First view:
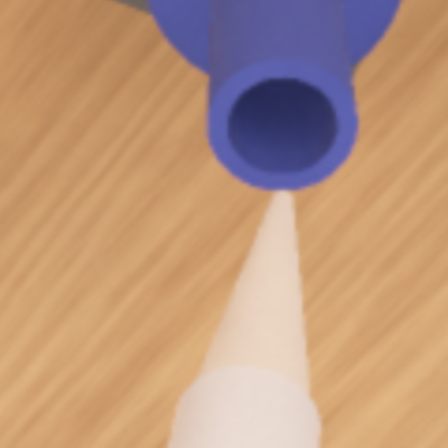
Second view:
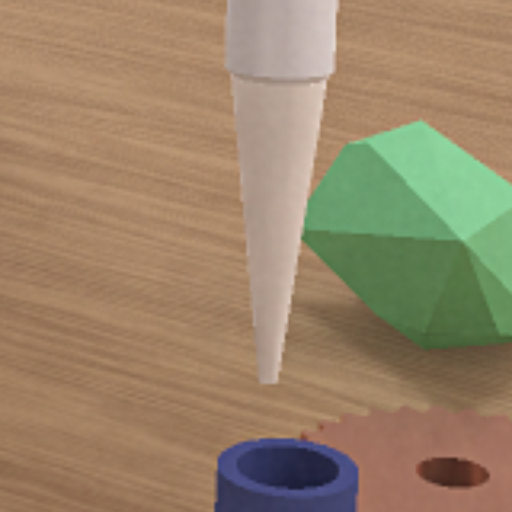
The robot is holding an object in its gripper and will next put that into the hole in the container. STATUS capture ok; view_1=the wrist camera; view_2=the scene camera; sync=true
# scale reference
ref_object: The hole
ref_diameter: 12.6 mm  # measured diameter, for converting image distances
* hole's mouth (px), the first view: (282, 126)
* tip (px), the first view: (282, 199)
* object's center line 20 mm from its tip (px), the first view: (266, 305)
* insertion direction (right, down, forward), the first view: [0.03, -0.49, 0.87]
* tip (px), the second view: (267, 381)
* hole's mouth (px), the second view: (287, 467)
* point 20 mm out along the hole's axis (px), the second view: (296, 313)
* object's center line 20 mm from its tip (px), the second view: (273, 220)
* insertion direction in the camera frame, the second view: [-0.02, 0.96, 0.27]
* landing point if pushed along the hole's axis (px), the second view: (263, 465)
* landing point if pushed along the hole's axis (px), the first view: (280, 149)

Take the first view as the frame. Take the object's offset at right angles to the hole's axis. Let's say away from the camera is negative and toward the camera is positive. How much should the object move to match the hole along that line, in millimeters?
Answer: +2.9 mm

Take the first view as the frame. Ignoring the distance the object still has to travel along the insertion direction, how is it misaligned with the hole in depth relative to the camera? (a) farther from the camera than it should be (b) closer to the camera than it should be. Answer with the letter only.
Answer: a

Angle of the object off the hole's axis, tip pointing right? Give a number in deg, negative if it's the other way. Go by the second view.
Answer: 1.0
